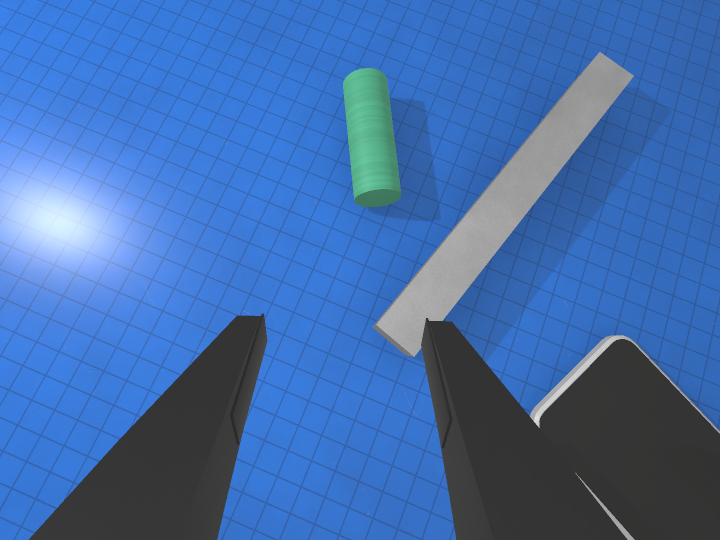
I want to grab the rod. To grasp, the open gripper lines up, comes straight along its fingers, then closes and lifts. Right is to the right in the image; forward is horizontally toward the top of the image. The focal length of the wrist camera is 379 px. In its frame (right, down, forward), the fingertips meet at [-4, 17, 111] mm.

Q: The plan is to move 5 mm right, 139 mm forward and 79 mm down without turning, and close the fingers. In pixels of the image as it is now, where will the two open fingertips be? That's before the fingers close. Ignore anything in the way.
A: [314, 84] and [395, 88]

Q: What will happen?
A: It's held firmly, and lifts cleanly.
